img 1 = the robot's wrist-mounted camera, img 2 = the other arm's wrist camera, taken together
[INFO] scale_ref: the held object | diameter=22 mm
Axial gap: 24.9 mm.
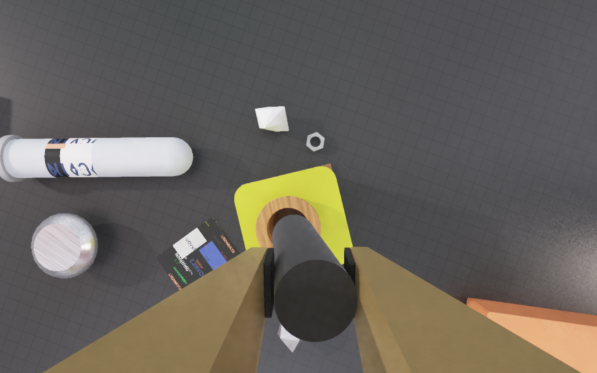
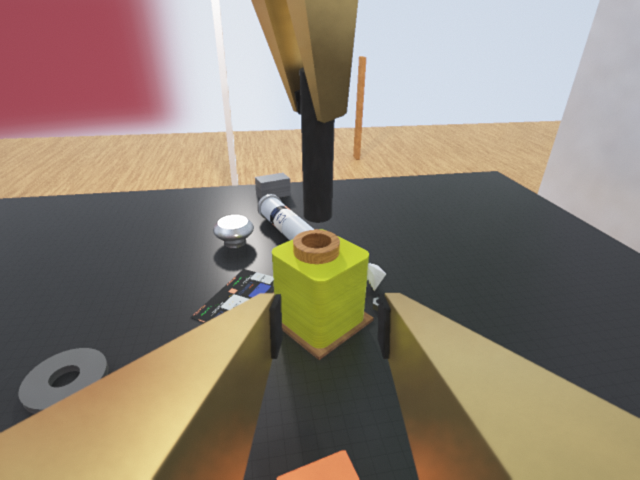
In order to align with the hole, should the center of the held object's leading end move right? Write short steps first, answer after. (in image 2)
Leading end at (317, 214), hole at (316, 240)
Gap along the axis ≈ 24.9 mm
Pushed straight in, it lands at (317, 243)
Its miss has a component of 1.1 px right
Scale that way ≈ 1.25 px/mm
Offset = 1.1 / 1.25 = 0.9 mm
So: no

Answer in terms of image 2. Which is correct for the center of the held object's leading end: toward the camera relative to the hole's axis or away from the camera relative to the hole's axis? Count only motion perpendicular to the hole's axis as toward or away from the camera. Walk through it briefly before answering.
Leading end at (317, 214), hole at (316, 240)
Gap along the axis ≈ 24.9 mm
Pushed straight in, it lands at (317, 243)
Its miss has a component of 2.6 px toward the camera
Scale that way ≈ 0.63 px/mm
Offset = 2.6 / 0.63 = 4.1 mm
So: toward

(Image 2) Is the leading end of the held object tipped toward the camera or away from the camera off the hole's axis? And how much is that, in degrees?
6° away
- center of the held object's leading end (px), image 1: (293, 235)
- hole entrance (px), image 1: (288, 229)
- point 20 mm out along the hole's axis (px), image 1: (286, 232)
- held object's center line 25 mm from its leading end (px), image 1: (296, 245)
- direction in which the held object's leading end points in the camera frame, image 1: [-0.07, -0.05, 1.00]
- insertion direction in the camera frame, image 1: [0.02, 0.01, 1.00]
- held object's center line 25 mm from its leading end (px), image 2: (317, 185)
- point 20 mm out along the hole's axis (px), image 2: (316, 218)
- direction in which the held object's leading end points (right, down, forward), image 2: [0.00, 0.81, 0.59]
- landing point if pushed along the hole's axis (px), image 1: (295, 231)
